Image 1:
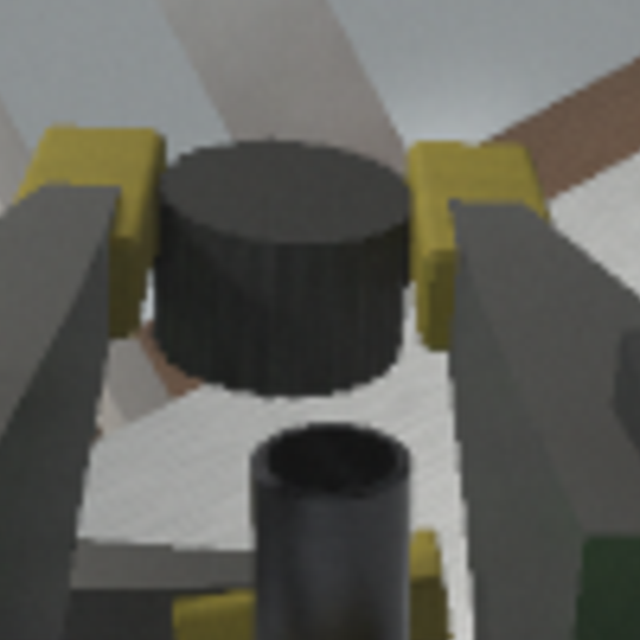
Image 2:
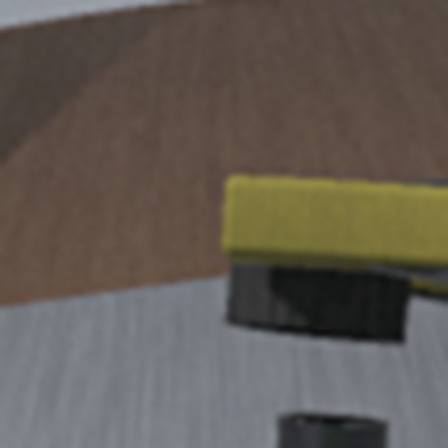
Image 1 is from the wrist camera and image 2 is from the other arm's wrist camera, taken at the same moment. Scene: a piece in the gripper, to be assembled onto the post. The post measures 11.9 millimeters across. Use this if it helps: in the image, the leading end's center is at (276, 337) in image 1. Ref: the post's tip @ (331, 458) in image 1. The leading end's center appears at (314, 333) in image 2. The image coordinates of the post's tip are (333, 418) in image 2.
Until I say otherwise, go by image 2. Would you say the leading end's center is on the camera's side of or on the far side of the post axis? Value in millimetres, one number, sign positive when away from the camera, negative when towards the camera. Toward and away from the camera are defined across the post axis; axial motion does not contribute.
-4
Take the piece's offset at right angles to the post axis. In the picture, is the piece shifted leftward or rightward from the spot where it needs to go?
It's shifted leftward.
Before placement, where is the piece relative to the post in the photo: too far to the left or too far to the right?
It's too far to the left.
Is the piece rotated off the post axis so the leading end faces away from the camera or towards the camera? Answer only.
Towards
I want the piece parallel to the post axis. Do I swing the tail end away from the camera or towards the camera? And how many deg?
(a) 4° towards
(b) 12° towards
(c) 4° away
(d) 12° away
a
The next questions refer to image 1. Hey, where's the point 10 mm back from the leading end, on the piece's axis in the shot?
(286, 210)
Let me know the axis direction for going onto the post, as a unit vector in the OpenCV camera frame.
[-0.01, 0.95, 0.32]
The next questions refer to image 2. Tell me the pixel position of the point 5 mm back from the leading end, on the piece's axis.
(320, 284)
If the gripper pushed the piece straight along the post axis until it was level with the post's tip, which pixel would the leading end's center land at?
(308, 420)
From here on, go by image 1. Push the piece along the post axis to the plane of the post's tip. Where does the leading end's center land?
(278, 442)
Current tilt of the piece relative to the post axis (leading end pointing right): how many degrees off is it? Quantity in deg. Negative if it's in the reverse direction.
-4
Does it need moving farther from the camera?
No.
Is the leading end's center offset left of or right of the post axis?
Left
